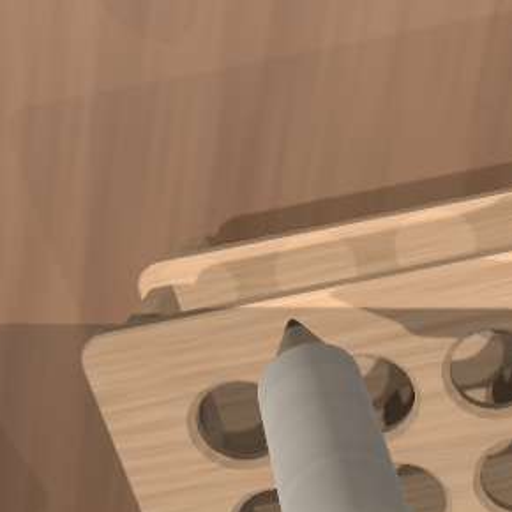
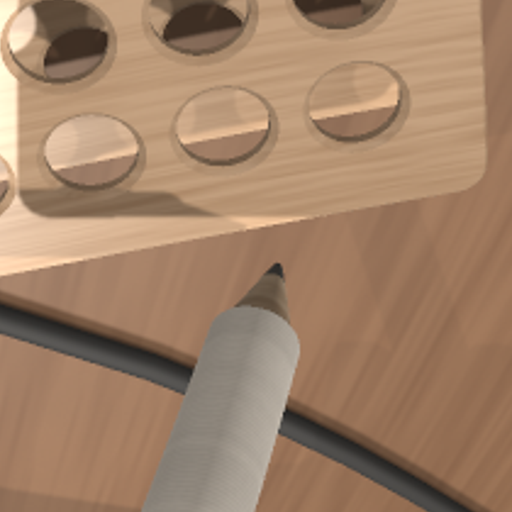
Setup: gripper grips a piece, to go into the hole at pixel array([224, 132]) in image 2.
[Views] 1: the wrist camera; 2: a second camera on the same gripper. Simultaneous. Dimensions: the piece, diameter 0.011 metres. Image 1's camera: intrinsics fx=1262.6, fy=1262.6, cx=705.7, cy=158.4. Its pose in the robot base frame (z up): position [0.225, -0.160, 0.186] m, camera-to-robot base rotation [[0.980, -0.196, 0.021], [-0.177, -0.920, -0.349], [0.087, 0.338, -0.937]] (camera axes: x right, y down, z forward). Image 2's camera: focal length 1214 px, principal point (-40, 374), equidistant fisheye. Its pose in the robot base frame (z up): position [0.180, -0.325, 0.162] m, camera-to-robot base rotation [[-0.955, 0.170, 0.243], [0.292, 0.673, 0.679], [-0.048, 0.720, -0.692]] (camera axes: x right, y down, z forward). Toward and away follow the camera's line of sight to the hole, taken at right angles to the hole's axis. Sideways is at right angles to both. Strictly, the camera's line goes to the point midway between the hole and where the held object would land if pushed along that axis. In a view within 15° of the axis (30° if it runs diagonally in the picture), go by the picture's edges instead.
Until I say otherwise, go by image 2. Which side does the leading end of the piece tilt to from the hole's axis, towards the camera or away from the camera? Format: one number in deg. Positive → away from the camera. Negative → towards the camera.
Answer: 7
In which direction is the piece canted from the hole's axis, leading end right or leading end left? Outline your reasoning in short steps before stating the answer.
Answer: Leading end at (277, 266)
30 mm back along its center line: (225, 431)
If it were straight, that would be at (314, 448)
The difference has a component of 84.7 px left
At about 9.14 px/mm, that's 84.7 / 9.14 = 9.3 mm
Its back end leans asin(9.3 / 30) = 18° that way, so its leading end points right
=> right
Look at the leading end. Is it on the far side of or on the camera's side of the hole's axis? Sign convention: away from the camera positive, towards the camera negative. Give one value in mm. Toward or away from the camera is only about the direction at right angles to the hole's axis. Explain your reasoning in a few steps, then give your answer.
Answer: Image 2: leading end at (277, 266), hole at (224, 132)
Image 1: leading end at (292, 323), hole at (368, 399)
Let g be the gap along the axis, d the offset away from image 2's camera, and s the offset to the right in image 2
s ≈ 3.0 mm
In image 2 it looks 17.8 mm out along the axis: 0.58 g + 0.81 d - 0.01 s = 17.8
In image 1 it looks -6.3 mm out along the axis: 0.52 g - 0.72 d + 0.45 s = -6.3
Solving: g = 7.9 mm, d = 16.3 mm
=> 16.3
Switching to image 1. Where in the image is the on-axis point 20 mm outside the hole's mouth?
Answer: (339, 488)
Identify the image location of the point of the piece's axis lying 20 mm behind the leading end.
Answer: (317, 410)
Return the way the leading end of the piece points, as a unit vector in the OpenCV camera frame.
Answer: [-0.41, -0.36, 0.84]
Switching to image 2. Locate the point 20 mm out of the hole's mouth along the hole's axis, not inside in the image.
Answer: (245, 236)
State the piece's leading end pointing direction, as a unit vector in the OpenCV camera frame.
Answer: [0.37, -0.66, 0.65]
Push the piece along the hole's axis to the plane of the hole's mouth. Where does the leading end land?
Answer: (269, 227)
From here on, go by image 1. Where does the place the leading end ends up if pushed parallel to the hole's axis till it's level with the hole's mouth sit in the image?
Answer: (306, 294)
